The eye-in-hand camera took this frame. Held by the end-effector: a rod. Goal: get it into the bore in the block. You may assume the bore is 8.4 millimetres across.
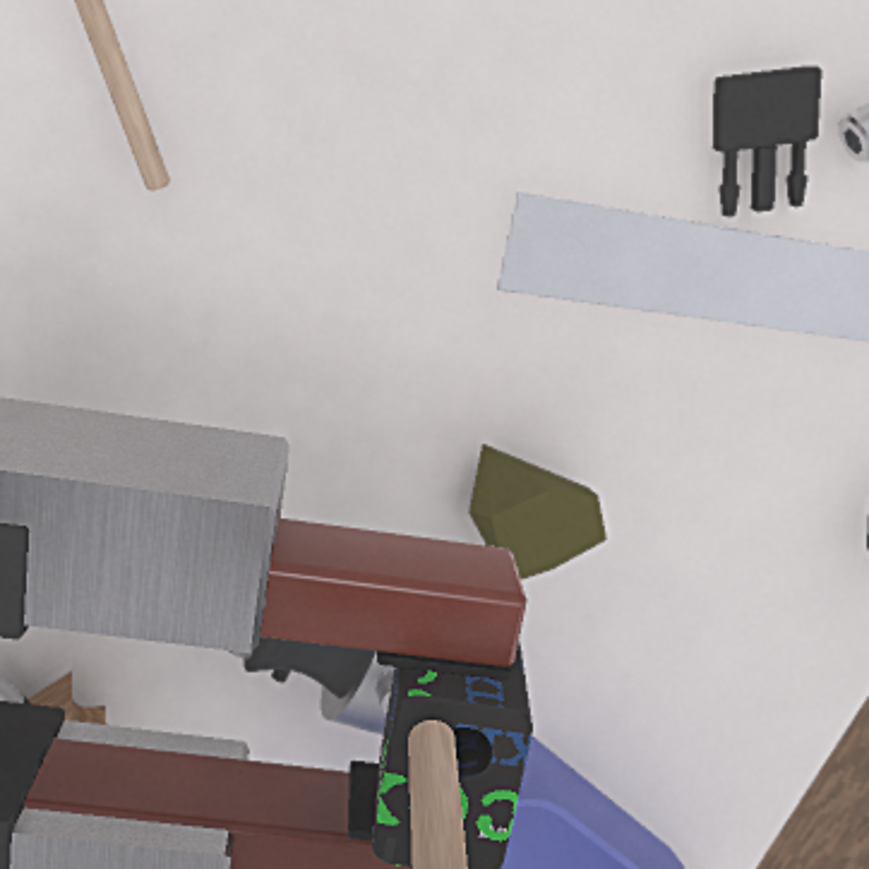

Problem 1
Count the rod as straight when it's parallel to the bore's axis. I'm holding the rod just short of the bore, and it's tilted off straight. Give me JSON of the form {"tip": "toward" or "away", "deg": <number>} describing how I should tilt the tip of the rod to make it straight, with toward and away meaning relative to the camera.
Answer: {"tip": "away", "deg": 2}

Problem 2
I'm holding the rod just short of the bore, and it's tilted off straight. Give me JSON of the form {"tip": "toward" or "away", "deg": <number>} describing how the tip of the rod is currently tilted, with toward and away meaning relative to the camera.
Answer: {"tip": "toward", "deg": 2}

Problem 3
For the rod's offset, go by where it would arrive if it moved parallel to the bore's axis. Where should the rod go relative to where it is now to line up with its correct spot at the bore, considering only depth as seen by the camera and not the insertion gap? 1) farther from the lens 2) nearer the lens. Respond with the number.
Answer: 1

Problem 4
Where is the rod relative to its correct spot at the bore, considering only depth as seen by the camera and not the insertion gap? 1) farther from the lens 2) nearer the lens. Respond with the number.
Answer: 2

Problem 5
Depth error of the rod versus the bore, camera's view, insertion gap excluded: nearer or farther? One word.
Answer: nearer

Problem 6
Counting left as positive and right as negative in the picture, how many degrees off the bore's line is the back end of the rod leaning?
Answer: -2°

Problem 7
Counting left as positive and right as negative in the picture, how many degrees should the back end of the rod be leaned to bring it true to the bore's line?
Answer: 2°

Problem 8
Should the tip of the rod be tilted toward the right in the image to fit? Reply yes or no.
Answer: yes

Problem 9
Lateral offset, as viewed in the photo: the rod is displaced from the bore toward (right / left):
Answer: Left

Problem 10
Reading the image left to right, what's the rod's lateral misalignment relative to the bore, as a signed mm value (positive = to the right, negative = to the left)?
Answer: -4.7 mm
